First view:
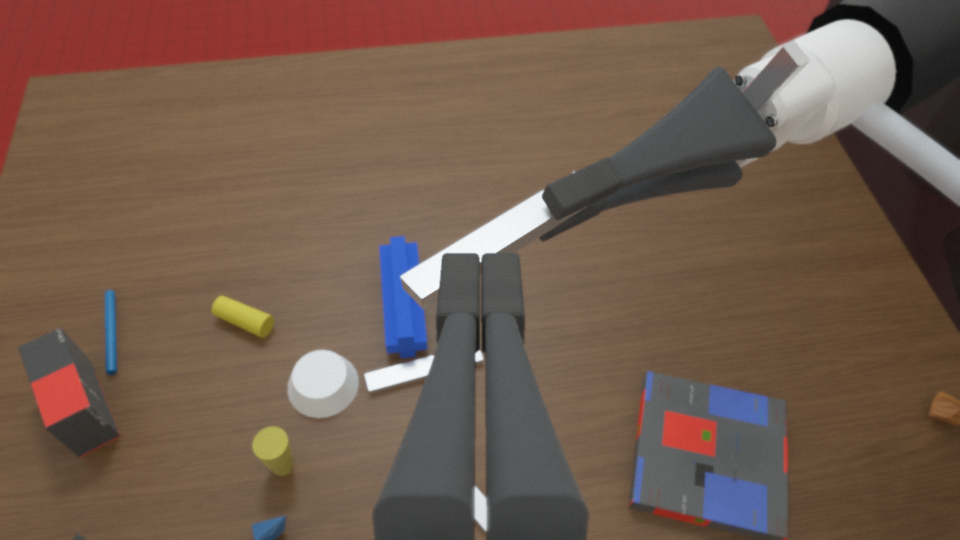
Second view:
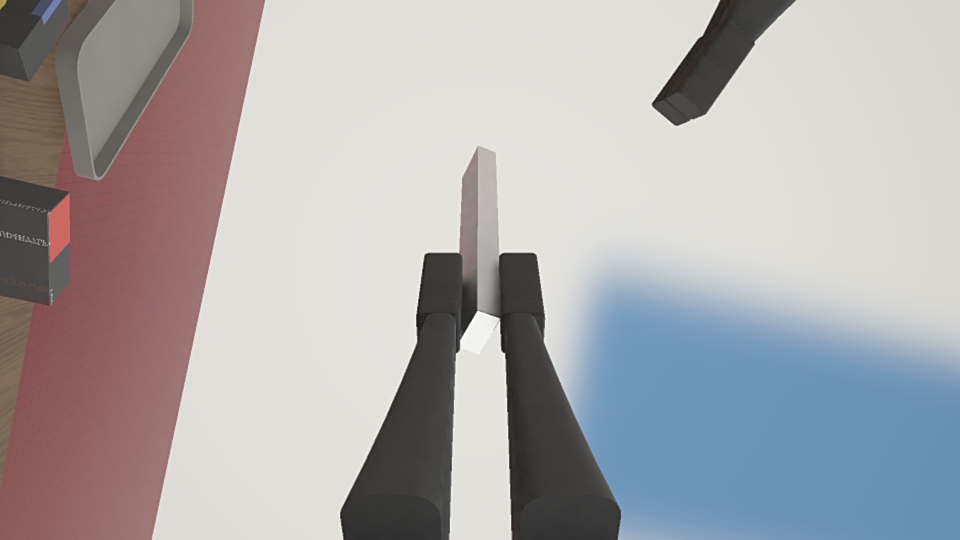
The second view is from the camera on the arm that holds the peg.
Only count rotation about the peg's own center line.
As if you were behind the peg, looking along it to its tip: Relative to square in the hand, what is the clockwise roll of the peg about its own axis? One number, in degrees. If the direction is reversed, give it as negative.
24
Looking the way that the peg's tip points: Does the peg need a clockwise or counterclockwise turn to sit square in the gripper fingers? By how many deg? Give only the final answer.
24 deg counterclockwise
